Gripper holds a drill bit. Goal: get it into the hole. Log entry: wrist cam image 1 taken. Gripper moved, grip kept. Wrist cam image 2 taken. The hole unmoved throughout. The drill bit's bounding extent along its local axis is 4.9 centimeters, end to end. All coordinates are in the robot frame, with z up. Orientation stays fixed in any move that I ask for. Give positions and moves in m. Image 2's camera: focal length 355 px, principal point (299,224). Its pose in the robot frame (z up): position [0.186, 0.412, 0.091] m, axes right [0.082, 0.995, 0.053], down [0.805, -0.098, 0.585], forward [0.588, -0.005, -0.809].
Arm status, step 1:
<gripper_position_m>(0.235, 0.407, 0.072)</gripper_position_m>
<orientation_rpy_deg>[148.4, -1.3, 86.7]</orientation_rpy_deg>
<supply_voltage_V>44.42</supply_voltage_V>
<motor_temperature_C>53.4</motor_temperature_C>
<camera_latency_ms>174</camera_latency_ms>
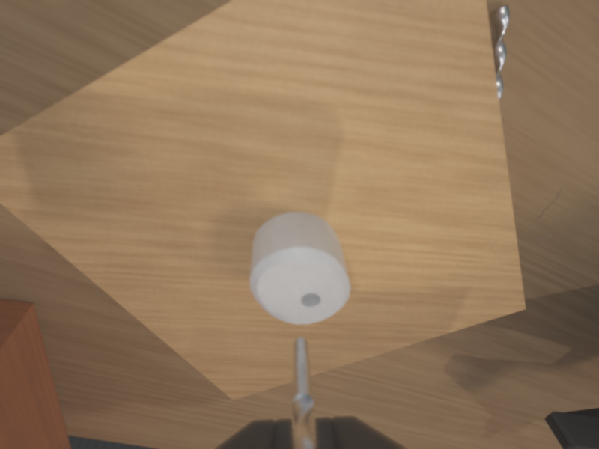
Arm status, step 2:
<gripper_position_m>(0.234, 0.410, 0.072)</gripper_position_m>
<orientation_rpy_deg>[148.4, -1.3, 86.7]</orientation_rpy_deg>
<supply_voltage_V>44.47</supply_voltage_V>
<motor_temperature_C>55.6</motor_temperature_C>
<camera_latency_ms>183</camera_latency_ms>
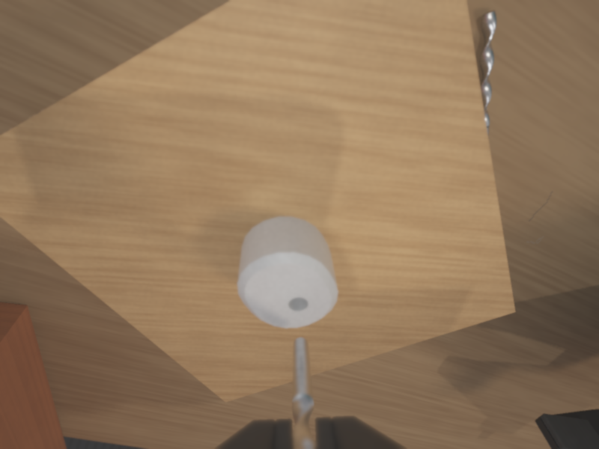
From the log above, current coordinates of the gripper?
(0.234, 0.410, 0.072)
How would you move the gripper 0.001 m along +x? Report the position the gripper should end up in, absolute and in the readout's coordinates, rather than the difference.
(0.235, 0.410, 0.072)
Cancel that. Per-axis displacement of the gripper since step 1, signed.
(-0.001, 0.003, 0.000)
